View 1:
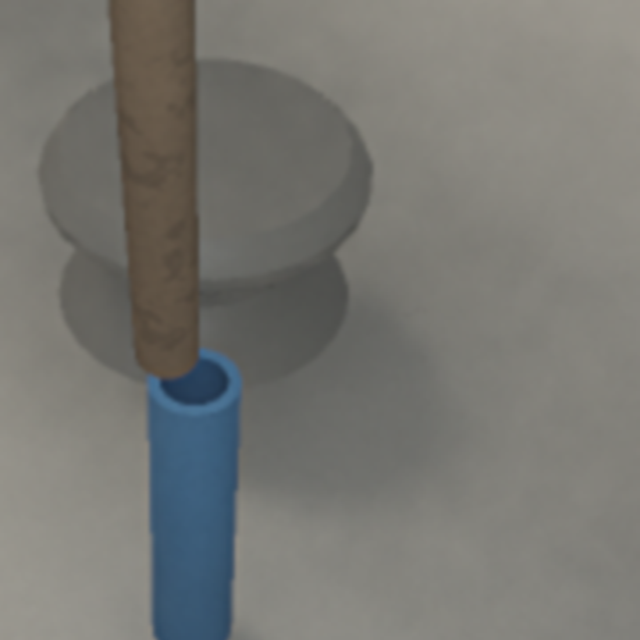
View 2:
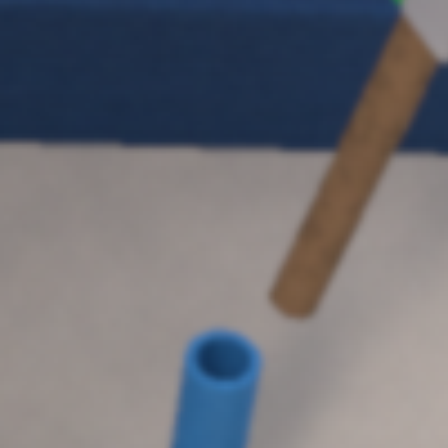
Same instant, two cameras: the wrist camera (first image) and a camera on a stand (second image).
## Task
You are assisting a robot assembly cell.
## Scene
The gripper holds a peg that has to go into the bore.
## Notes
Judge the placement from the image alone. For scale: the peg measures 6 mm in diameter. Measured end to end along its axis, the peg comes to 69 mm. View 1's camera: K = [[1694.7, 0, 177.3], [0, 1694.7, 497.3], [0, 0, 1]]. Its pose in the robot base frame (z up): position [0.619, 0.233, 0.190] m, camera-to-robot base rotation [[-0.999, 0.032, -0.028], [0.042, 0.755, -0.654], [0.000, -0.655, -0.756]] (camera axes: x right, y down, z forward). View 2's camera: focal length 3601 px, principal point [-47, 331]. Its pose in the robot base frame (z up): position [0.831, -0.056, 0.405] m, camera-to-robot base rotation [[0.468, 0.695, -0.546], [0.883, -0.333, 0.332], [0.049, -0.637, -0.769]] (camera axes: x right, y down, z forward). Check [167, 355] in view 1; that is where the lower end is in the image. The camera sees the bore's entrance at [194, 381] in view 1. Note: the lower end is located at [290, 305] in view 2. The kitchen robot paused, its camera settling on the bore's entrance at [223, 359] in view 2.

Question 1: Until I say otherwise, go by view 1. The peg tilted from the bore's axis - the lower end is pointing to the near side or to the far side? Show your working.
If it were straight, the peg would be seen about 46° from end-on
It's seen about 32° from end-on
Its top leans 46 - 32 = 14° to the near side, so its lower end points to the far side
Final answer: far side
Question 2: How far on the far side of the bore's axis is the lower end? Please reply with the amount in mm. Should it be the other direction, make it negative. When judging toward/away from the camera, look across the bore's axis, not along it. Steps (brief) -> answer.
View 1: lower end at [167, 355], bore at [194, 381]
View 2: lower end at [290, 305], bore at [223, 359]
Let g be the gap along the axis, d the offset away from view 1's camera, and s the offset to the right in view 1
s ≈ -2.6 mm
In view 1 it looks 2.3 mm out along the axis: 0.71 g + 0.71 d + 0.01 s = 2.3
In view 2 it looks 7.6 mm out along the axis: 0.64 g - 0.45 d + 0.63 s = 7.6
Solving: g = 9.8 mm, d = -6.6 mm
Final answer: -6.6
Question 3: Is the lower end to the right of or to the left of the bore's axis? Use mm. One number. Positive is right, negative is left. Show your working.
Lower end at [167, 355], bore at [194, 381]
Gap along the axis ≈ 9.8 mm
Pushed straight in, it lands at [167, 429]
Its miss has a component of 26.5 px left
Scale that way ≈ 10.28 px/mm
Offset = 26.5 / 10.28 = 2.6 mm
Final answer: -2.6
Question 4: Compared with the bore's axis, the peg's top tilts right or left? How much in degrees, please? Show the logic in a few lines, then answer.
Lower end at [167, 355]
30 mm back along its center line: [158, 144]
If it were straight, that would be at [165, 80]
The difference has a component of 6.7 px left
At about 12.98 px/mm, that's 6.7 / 12.98 = 0.5 mm
Its top leans asin(0.5 / 30) = 1° that way, so its lower end points right
Final answer: left, 1°
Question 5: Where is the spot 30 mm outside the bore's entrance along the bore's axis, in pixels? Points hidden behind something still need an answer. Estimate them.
[197, 132]
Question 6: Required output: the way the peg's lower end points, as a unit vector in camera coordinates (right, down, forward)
[0.02, 0.46, 0.89]
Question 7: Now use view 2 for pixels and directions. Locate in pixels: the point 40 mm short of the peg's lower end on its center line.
[410, 58]
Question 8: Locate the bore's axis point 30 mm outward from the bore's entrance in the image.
[251, 192]
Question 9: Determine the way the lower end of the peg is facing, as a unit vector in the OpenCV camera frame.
[-0.27, 0.68, 0.69]
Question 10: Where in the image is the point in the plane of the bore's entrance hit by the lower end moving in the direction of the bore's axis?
[280, 358]
